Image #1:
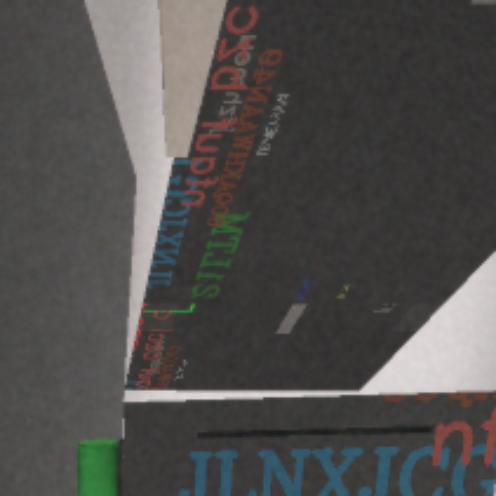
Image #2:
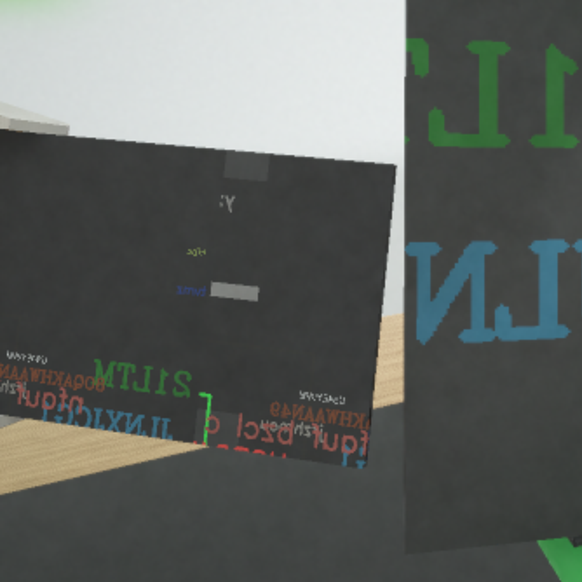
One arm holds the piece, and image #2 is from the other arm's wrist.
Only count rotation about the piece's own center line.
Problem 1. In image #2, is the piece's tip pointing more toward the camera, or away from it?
toward
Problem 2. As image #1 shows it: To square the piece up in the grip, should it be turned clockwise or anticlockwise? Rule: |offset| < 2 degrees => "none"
none
